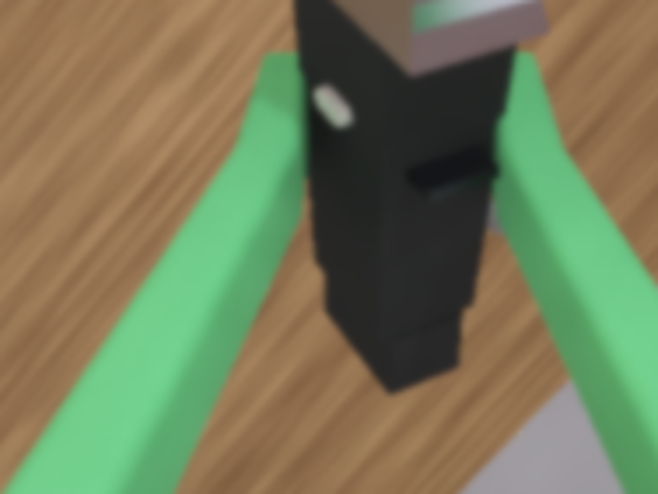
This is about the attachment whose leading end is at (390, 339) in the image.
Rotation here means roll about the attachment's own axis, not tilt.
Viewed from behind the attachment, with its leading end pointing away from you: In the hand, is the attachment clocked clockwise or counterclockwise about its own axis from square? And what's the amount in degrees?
Counterclockwise, 30 degrees
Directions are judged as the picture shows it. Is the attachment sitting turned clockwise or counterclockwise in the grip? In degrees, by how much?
Counterclockwise, 30 degrees
